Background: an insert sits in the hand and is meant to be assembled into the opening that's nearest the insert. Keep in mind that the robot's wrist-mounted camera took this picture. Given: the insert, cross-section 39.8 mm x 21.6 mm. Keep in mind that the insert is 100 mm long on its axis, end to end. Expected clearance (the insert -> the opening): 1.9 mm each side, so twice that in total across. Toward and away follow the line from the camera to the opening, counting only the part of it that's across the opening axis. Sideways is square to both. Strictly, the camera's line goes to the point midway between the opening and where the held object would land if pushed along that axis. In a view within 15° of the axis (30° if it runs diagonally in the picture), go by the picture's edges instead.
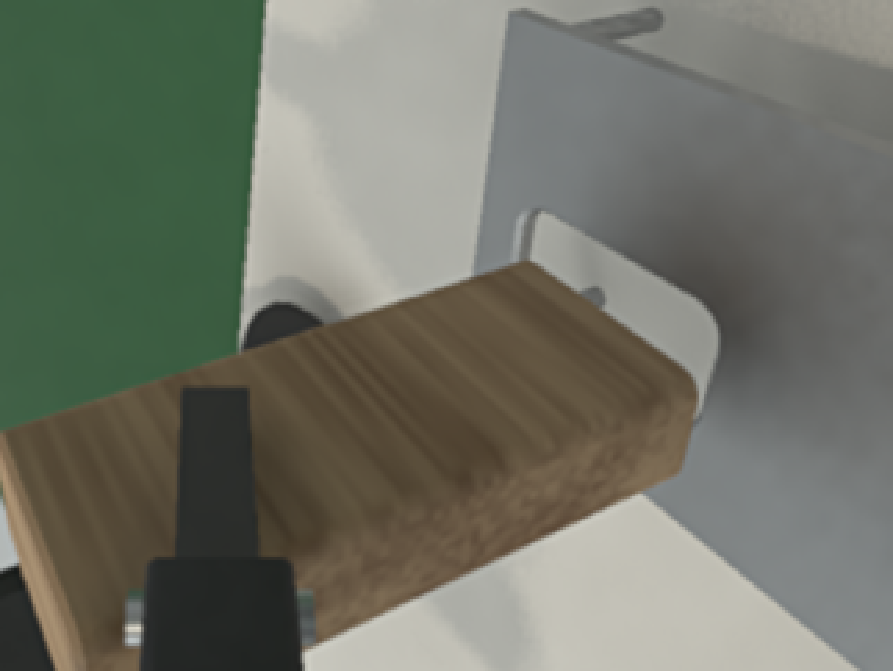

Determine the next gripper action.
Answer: Tilt the insert's tail end 3.0 deg to the near side, pivoting on its tip. Move the insert 7.0 mm toward the top of the picture and 6.1 mm to the far side. Then guide it straight in.
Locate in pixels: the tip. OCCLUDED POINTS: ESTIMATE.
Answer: [597, 359]
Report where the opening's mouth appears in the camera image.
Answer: [600, 312]
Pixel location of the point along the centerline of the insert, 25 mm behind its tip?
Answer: [482, 404]
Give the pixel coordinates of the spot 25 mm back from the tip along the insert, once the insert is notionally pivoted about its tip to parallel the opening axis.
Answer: [487, 405]
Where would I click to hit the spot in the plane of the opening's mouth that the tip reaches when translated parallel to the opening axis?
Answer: [642, 340]
